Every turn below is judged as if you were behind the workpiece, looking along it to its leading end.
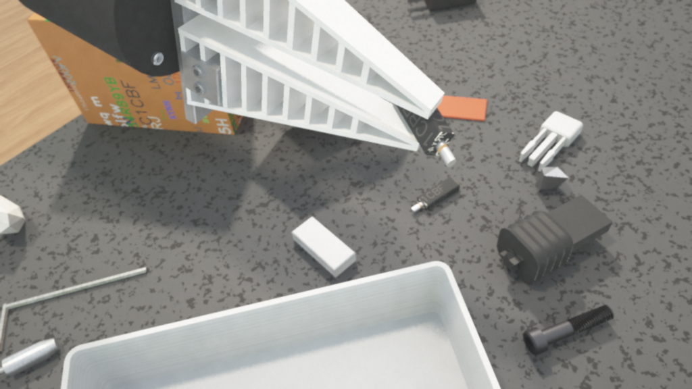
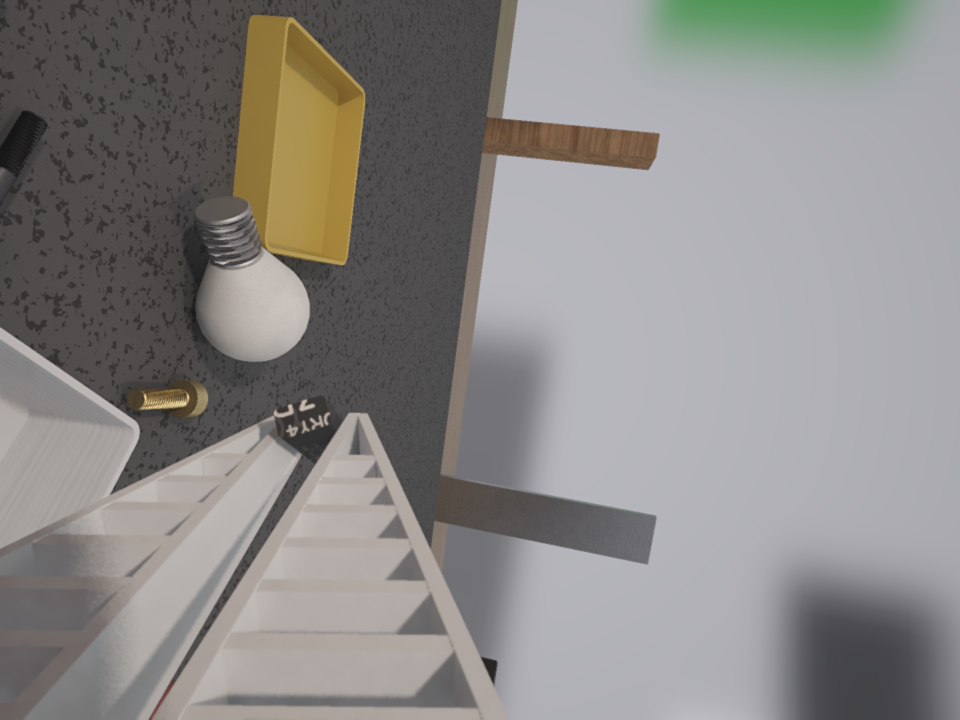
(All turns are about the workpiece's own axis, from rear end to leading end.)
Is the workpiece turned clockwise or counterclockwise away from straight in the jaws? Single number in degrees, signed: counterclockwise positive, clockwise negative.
20
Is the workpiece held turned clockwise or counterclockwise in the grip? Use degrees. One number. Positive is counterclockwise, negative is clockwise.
20
